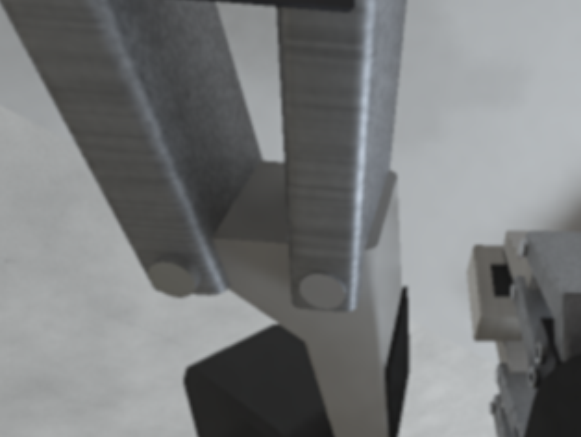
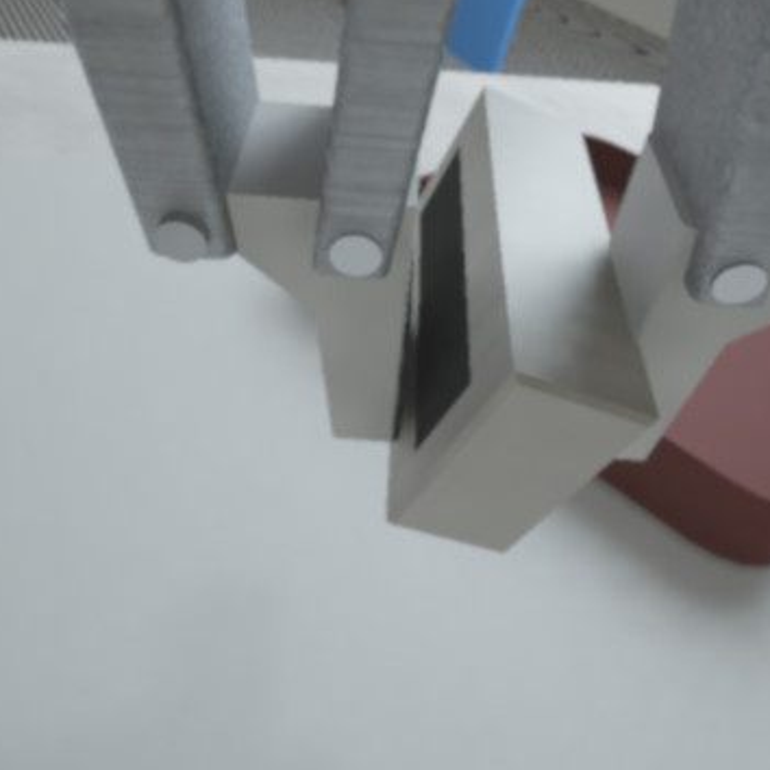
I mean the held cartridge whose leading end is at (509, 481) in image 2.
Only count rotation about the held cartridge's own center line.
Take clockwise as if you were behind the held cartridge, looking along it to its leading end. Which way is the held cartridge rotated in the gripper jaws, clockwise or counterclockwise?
Counterclockwise
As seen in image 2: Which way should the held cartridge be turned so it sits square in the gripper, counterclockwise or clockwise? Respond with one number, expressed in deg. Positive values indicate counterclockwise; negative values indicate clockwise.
19.9
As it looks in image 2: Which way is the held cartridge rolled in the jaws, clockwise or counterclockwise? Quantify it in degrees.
19.9° clockwise
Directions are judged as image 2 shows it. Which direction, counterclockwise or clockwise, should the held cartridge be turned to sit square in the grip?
Counterclockwise
